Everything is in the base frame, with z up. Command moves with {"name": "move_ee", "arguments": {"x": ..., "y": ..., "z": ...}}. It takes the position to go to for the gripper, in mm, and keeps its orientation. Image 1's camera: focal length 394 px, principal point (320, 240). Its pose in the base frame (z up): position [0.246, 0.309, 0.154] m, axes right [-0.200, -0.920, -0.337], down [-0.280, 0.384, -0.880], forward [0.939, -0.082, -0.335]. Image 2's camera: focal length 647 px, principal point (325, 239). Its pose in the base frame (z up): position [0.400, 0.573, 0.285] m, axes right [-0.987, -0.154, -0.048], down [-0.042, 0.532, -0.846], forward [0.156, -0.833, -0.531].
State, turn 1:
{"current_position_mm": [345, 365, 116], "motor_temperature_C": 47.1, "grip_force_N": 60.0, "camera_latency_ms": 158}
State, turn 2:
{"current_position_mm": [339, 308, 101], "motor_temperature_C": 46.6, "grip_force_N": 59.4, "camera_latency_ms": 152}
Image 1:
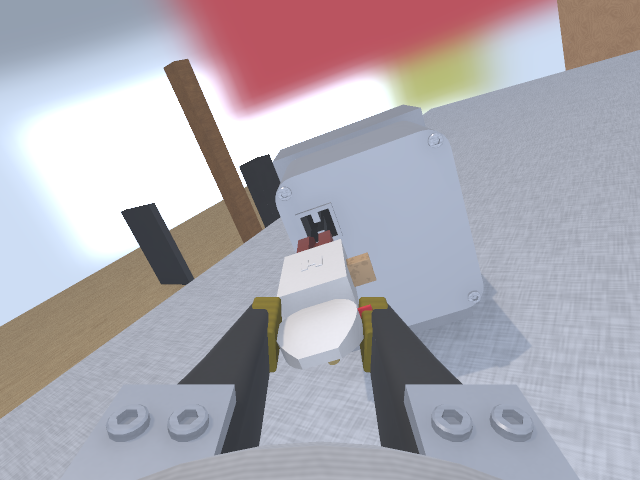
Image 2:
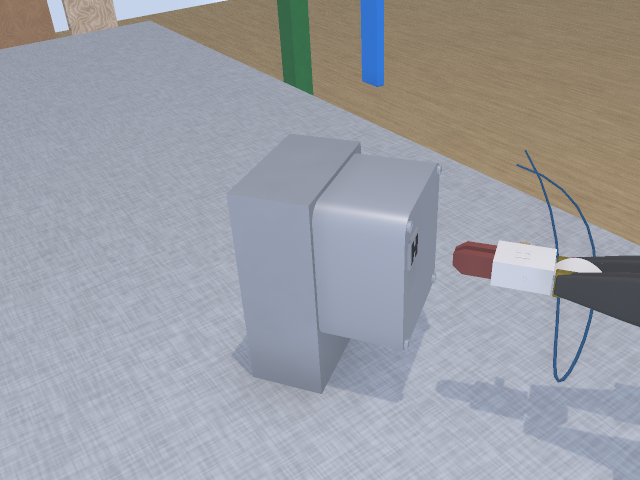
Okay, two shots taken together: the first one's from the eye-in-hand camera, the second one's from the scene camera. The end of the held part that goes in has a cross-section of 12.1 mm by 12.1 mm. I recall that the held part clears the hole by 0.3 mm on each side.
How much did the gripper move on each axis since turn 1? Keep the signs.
[-6, -57, -15]
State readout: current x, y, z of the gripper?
[339, 308, 101]
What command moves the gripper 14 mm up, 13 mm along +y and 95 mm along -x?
{"name": "move_ee", "arguments": {"x": 244, "y": 321, "z": 115}}
